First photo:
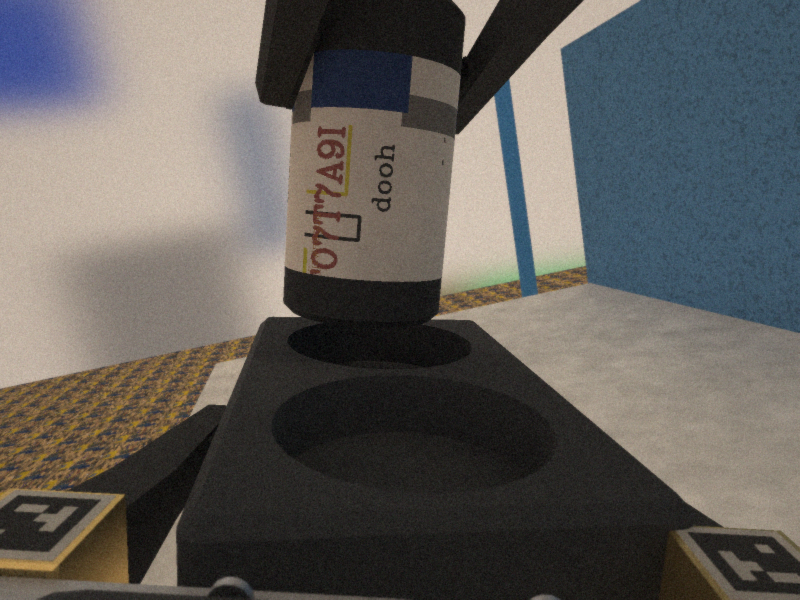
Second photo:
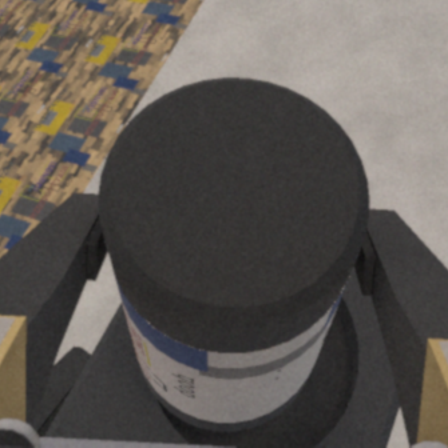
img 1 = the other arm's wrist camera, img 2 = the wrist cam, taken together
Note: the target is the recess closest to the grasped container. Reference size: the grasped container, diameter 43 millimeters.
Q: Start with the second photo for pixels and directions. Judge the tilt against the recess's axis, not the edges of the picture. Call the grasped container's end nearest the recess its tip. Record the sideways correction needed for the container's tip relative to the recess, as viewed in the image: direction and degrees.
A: Right, 2°

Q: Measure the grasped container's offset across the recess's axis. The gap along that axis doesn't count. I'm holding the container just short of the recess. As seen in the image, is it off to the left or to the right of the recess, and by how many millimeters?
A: To the left, 6.5 mm

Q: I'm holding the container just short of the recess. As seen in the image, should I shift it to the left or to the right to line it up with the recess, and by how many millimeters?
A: To the right, 6.5 mm

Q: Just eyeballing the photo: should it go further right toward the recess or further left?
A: It should go further right.
